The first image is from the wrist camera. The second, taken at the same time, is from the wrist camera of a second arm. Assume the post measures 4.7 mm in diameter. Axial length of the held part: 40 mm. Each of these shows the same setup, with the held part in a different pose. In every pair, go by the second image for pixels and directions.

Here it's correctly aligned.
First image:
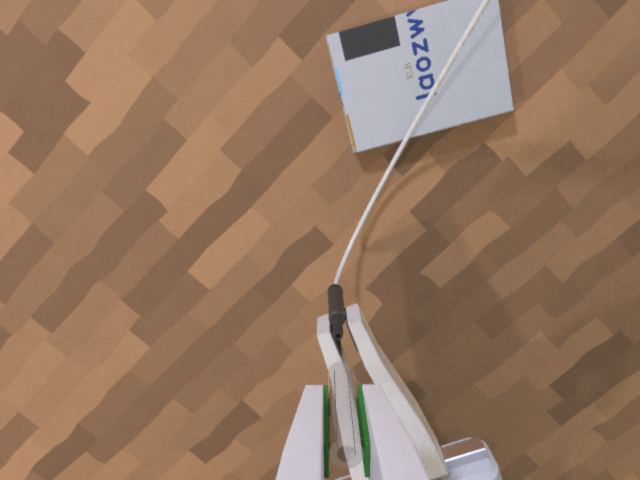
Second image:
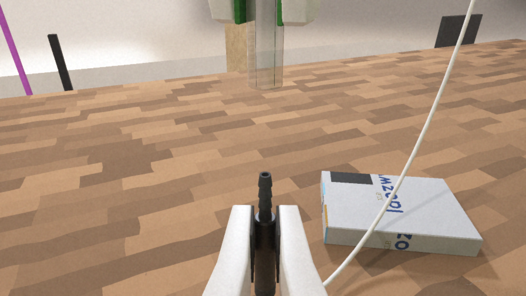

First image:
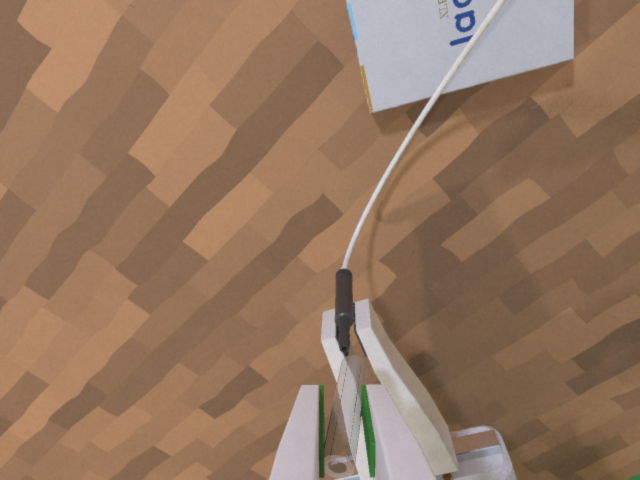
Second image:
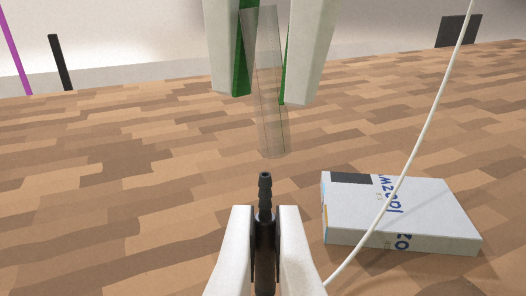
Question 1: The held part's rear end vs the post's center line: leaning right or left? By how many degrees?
left, 8°
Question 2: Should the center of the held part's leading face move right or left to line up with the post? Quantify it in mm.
left, 3.4 mm
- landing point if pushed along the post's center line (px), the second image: (275, 176)
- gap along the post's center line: 8.6 mm

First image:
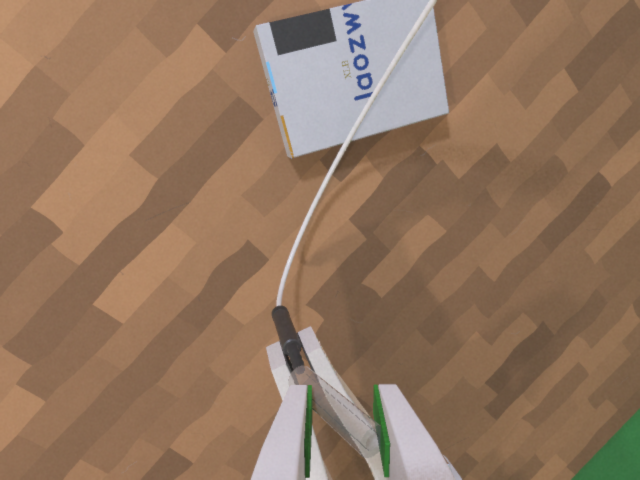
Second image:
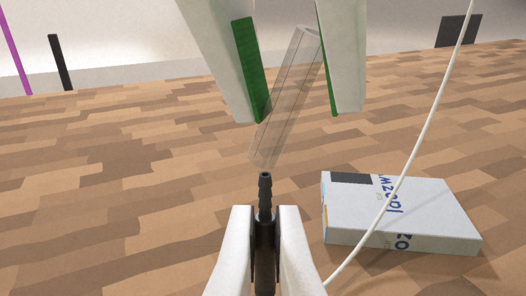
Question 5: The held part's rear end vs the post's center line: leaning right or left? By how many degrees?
right, 19°
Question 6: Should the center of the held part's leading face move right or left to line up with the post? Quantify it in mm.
right, 1.1 mm
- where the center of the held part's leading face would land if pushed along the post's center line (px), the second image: (261, 173)
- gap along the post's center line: 5.3 mm

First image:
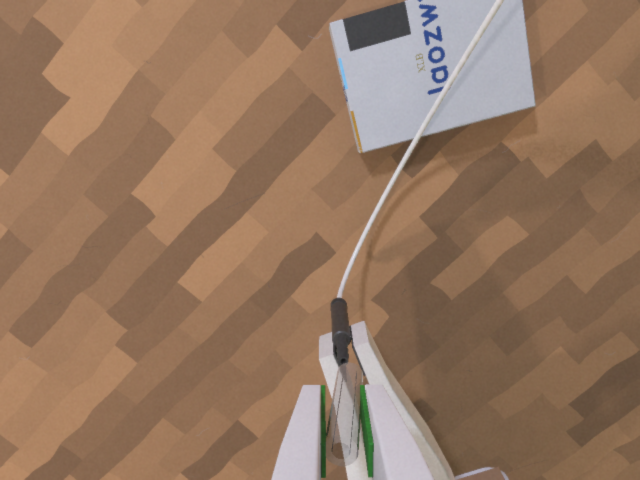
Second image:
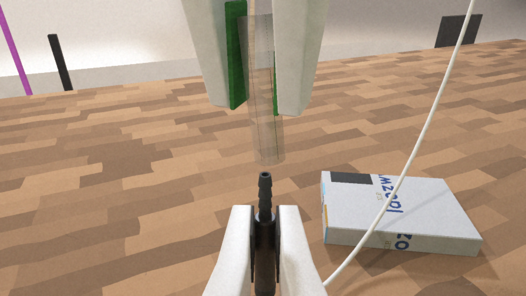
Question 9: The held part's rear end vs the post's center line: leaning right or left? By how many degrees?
left, 6°
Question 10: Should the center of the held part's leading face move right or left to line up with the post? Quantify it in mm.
left, 1.5 mm
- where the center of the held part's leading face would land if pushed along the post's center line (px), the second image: (269, 177)
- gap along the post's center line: 6.7 mm
